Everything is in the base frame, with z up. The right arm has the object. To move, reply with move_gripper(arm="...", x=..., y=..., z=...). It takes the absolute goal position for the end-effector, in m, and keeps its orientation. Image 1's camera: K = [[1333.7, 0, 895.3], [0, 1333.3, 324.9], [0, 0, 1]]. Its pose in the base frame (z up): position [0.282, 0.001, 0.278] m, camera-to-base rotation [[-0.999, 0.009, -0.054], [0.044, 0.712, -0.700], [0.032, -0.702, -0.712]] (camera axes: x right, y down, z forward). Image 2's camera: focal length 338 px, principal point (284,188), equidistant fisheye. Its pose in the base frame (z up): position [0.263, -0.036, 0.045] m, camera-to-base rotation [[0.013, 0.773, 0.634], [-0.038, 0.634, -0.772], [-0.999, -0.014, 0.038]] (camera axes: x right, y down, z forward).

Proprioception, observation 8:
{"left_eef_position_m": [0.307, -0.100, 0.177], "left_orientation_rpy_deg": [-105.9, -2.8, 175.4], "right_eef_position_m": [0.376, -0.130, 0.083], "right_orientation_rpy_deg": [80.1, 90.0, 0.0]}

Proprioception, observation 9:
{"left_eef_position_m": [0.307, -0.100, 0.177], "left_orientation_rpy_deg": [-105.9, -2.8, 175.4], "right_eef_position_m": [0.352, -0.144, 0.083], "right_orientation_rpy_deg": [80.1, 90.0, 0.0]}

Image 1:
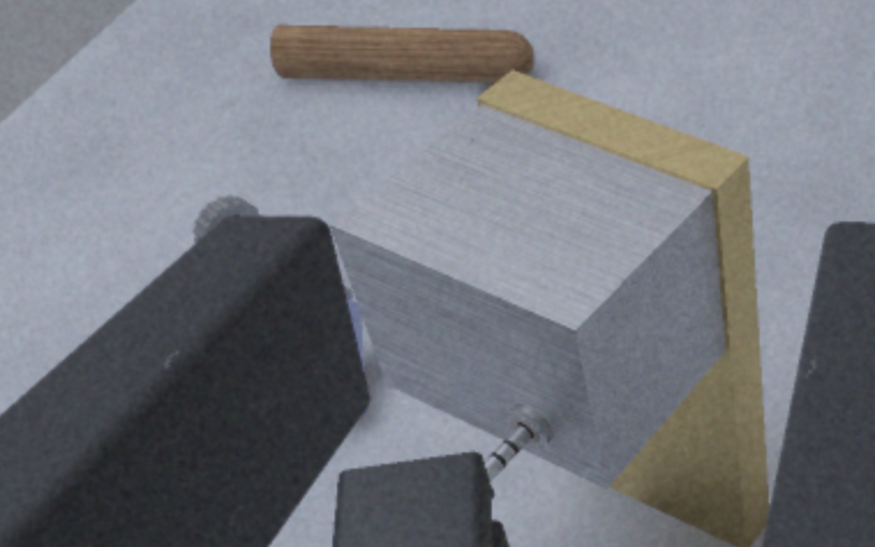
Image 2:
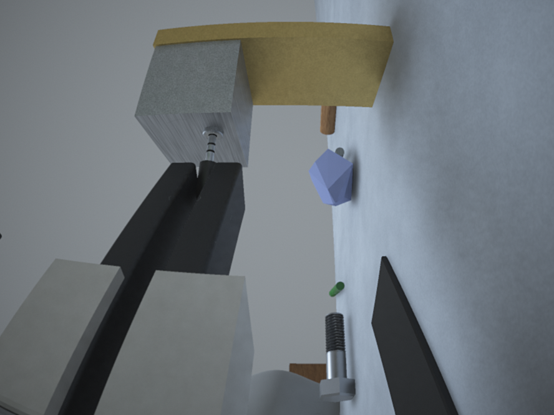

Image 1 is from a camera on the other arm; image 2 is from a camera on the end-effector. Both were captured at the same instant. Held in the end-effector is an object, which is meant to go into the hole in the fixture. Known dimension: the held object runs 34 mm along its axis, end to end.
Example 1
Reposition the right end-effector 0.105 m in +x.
move_gripper(arm="right", x=0.457, y=-0.144, z=0.083)
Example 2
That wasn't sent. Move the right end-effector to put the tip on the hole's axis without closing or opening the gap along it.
move_gripper(arm="right", x=0.352, y=-0.144, z=0.083)
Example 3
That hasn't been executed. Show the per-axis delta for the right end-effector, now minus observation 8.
[-0.024, -0.014, 0.000]
